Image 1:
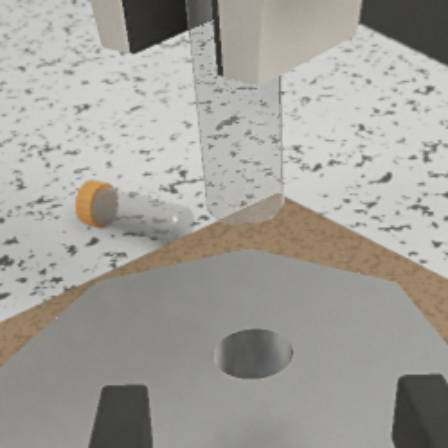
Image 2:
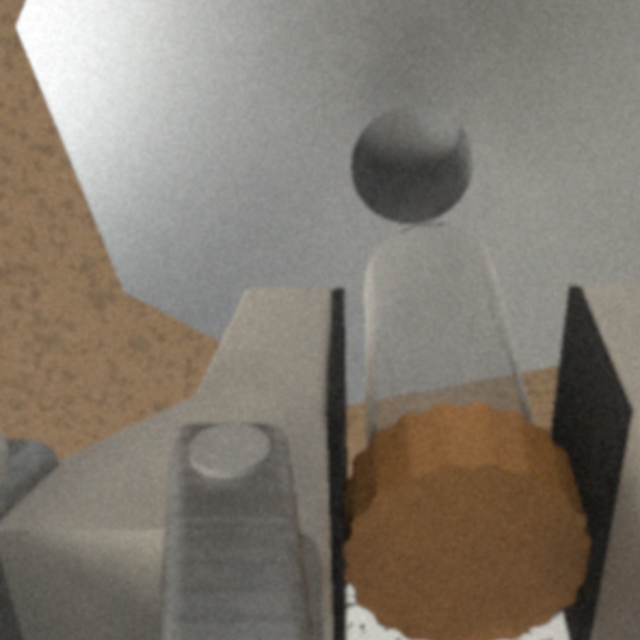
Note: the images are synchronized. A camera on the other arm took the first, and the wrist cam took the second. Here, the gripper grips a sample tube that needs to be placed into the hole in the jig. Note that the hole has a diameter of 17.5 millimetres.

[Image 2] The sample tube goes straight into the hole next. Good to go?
Yes. It's lined up and straight, so push it straight in.
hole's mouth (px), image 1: (253, 353)
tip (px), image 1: (245, 207)
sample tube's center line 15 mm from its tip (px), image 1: (240, 129)
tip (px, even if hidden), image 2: (429, 279)
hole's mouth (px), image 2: (411, 166)
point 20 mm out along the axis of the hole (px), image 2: (418, 221)
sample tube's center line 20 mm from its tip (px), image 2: (441, 370)
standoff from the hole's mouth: 35 mm
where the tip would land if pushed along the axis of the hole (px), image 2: (415, 172)
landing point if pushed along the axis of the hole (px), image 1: (254, 350)
